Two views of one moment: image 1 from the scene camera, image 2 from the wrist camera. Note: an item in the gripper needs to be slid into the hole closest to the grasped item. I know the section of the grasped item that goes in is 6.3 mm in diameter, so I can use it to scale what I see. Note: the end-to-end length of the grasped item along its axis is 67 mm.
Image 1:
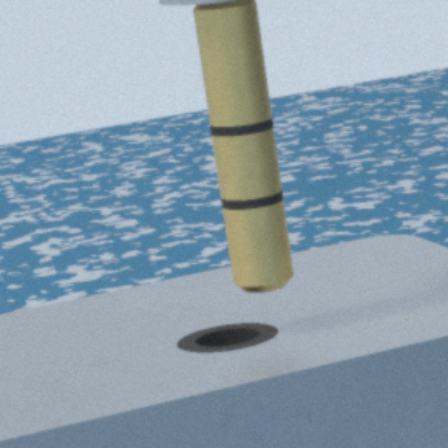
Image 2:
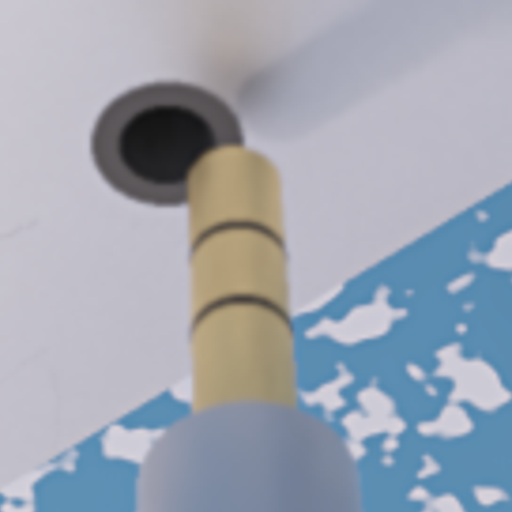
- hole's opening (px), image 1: (227, 337)
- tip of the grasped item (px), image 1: (264, 287)
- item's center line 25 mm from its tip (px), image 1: (230, 46)
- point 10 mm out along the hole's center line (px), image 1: (213, 245)
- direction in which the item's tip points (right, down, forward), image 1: [0.11, 0.94, 0.33]
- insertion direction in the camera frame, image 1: [0.11, 0.94, 0.33]
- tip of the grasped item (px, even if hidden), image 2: (234, 176)
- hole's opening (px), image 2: (167, 144)
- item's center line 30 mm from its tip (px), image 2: (248, 485)
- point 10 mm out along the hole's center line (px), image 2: (167, 232)
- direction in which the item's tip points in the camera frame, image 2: [0.00, -0.52, 0.85]
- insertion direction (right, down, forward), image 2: [0.00, -0.52, 0.85]
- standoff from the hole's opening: 5 mm
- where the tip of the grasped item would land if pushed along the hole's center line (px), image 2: (232, 133)
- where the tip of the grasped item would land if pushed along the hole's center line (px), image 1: (271, 333)

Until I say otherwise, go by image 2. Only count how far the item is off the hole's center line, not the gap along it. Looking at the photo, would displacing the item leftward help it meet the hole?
Yes

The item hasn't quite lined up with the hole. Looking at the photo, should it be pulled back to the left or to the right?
It should be pulled back to the left.

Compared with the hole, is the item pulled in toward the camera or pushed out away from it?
Pulled in

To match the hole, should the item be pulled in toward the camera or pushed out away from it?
Pushed out
